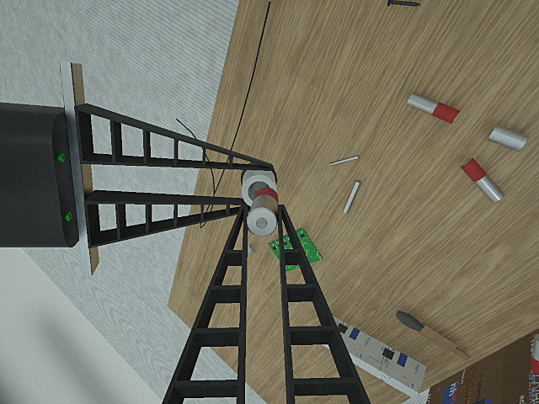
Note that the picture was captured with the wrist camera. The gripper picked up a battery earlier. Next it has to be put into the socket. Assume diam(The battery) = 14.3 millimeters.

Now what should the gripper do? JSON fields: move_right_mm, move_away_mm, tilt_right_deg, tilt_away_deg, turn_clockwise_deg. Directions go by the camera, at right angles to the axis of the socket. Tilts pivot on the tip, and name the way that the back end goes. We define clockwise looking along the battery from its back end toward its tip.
{"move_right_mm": -4.2, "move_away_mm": -0.4, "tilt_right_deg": 4, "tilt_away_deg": 8, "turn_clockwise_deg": 0}
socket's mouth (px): [259, 192]
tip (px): [266, 198]
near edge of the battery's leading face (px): [266, 187]
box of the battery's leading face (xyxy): [254, 187, 278, 210]
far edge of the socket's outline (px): [260, 203]
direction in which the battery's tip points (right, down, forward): [0.05, -0.25, 0.97]
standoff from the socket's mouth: 11 mm
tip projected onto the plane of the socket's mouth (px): [266, 192]
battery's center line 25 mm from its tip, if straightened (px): [268, 215]
